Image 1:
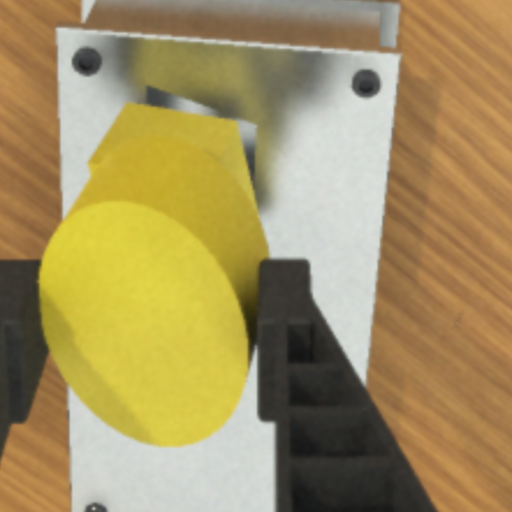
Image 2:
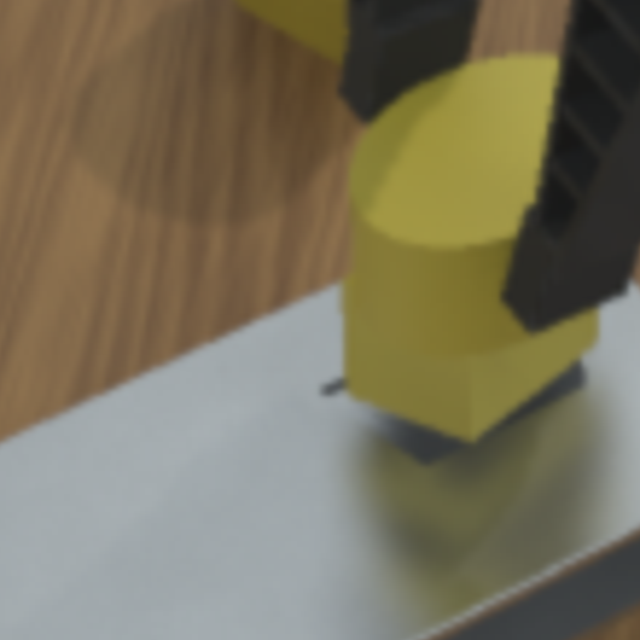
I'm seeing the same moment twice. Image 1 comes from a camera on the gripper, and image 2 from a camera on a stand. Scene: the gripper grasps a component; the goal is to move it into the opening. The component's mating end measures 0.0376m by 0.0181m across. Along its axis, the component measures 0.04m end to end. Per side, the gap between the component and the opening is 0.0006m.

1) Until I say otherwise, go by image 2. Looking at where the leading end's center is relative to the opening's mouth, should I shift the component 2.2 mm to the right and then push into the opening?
Not yet. That move goes the wrong way. Swing the component's back end 7 degrees nearer to the camera, pivoting on its leading end. Turn it 15 degrees clockwise, as seen from its back end. Move the component 2.2 mm to the left. Then guide it straight in.
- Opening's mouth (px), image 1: (199, 185)
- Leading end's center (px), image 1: (204, 189)
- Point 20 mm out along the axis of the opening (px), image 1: (183, 254)
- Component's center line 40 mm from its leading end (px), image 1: (143, 327)
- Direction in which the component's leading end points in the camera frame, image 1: [0.14, -0.35, 0.93]
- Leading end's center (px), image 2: (487, 362)
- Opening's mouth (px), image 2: (472, 378)
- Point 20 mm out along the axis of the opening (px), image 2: (470, 290)
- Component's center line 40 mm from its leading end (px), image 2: (489, 150)
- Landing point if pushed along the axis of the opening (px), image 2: (488, 379)
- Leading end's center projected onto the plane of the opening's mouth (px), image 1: (206, 177)
